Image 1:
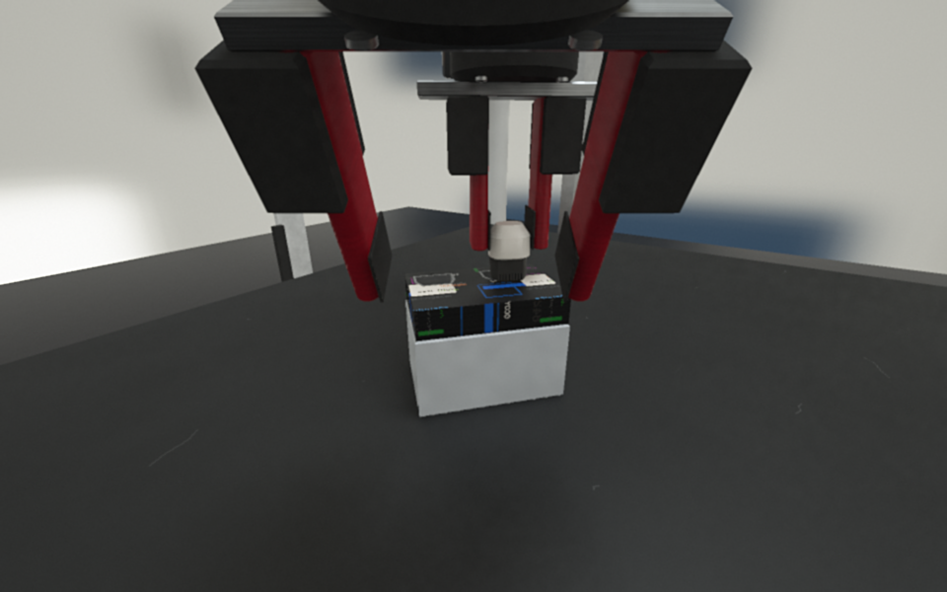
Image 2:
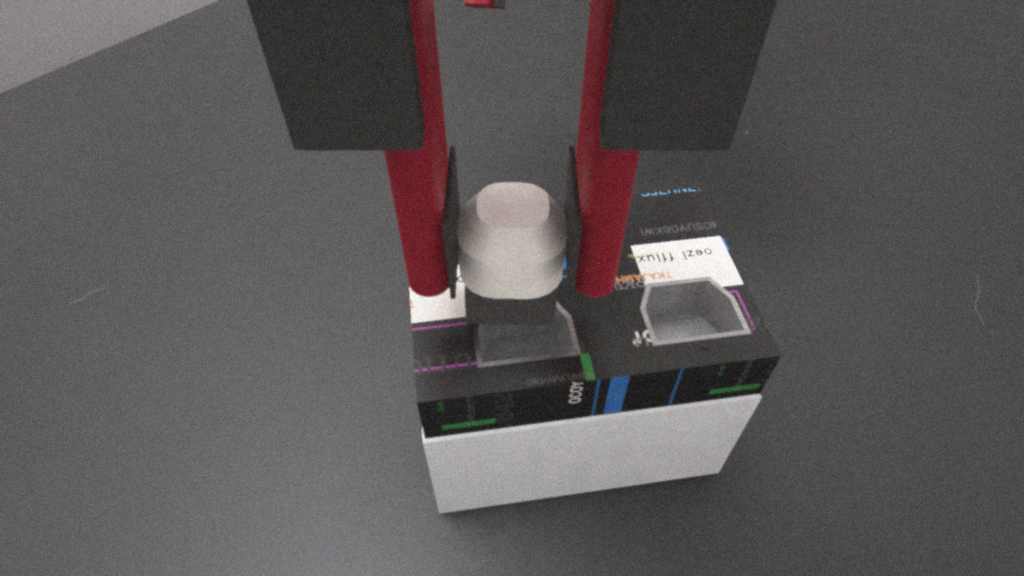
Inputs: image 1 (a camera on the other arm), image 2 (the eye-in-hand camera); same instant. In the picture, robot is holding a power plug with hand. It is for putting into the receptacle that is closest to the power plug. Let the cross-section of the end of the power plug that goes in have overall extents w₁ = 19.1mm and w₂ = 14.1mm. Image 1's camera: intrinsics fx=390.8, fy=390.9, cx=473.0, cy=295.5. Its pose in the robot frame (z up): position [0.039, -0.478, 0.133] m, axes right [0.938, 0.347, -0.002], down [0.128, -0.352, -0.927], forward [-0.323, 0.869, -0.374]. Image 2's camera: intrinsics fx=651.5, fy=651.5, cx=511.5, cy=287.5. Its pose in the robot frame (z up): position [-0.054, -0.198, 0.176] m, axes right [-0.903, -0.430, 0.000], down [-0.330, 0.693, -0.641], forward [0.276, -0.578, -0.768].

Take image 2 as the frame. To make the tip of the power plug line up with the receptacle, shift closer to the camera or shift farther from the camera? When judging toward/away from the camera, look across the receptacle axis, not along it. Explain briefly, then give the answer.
Image 2: lower end at [510, 299], receptacle at [523, 328]
Image 1: lower end at [508, 276], receptacle at [501, 274]
Let g be the gap along the axis, d the offset away from image 2's camera, and s the offset to the right in image 2
s ≈ -3.1 mm
In image 2 it looks 6.5 mm out along the axis: 0.59 g + 0.81 d + 0.01 s = 6.5
In image 1 it looks -1.1 mm out along the axis: 0.95 g - 0.32 d - 0.05 s = -1.1
Solving: g = 1.1 mm, d = 7.2 mm
Answer: closer
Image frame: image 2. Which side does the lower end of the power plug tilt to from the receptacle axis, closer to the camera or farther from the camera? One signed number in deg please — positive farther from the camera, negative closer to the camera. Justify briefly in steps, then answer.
If it were straight, the power plug would be seen about 39° from end-on
It's seen about 38° from end-on
Its rear end leans 39 - 38 = 1° closer to the camera, so its lower end points farther from the camera
Answer: 1
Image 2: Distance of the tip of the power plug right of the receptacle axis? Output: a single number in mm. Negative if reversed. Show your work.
Lower end at [510, 299], receptacle at [523, 328]
Gap along the axis ≈ 1.2 mm
Pushed straight in, it lands at [510, 302]
Its miss has a component of 13.7 px left
Scale that way ≈ 4.49 px/mm
Offset = 13.7 / 4.49 = 3.1 mm
Answer: -3.1
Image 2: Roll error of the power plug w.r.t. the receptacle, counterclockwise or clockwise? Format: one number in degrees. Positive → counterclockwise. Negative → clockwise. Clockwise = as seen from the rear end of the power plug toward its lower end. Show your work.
Across its lower end, its midline runs from [467, 299] to [552, 300]
Matched to the receptacle, that would run from [467, 303] to [551, 295]
So it's rolled about 8° clockwise
Answer: -8
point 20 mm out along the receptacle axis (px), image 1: [501, 240]
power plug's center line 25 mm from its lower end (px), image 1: [508, 231]
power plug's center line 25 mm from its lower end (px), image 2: [512, 221]
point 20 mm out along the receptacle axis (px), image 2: [524, 268]
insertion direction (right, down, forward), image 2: [0.00, 0.64, 0.77]
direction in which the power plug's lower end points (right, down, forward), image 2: [-0.02, 0.62, 0.78]
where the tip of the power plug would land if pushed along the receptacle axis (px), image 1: [508, 278]
